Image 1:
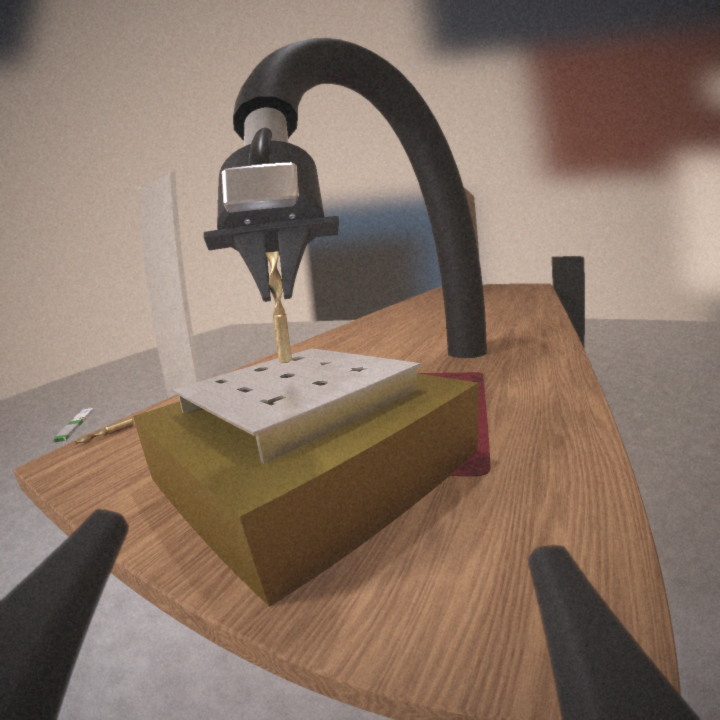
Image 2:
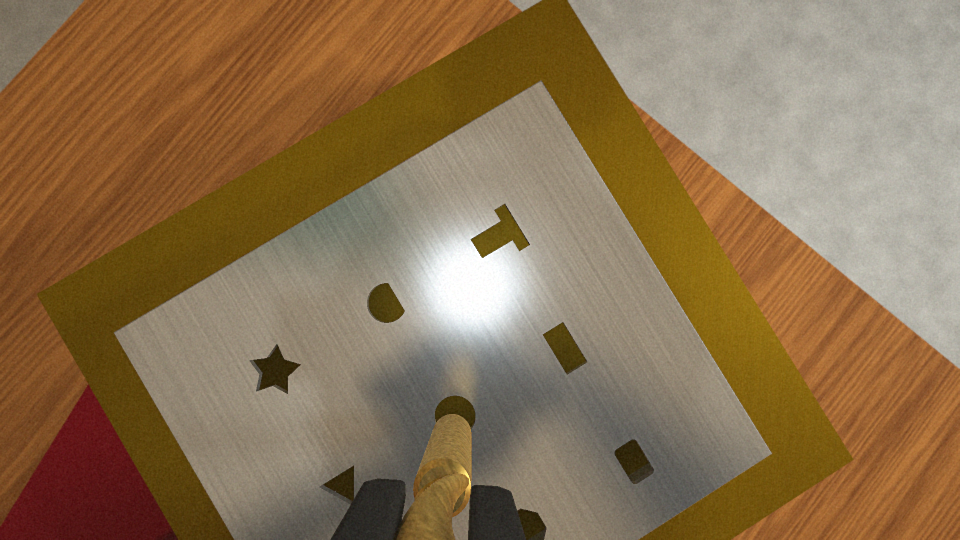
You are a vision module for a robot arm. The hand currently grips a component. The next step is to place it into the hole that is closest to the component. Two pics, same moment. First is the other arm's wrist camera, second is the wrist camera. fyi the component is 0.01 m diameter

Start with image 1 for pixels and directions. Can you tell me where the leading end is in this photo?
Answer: [285, 361]

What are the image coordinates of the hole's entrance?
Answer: [287, 375]

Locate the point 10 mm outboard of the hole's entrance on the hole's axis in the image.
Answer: [285, 362]

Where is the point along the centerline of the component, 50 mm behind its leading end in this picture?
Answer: [277, 295]

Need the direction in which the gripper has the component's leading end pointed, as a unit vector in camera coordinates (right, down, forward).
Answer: [0.07, 0.94, 0.33]

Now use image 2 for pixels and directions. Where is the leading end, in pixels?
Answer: [452, 433]

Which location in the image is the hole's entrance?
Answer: [454, 416]

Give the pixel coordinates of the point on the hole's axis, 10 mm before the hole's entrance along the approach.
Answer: [453, 428]

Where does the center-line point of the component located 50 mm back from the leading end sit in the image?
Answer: [434, 531]

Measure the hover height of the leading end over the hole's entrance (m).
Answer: 0.011 m

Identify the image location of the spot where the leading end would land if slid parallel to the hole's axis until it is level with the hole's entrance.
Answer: [454, 419]

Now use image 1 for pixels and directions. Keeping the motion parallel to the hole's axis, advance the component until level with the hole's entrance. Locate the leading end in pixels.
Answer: [287, 375]

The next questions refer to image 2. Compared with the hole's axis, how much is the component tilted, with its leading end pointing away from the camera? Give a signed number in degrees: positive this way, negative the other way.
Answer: 5
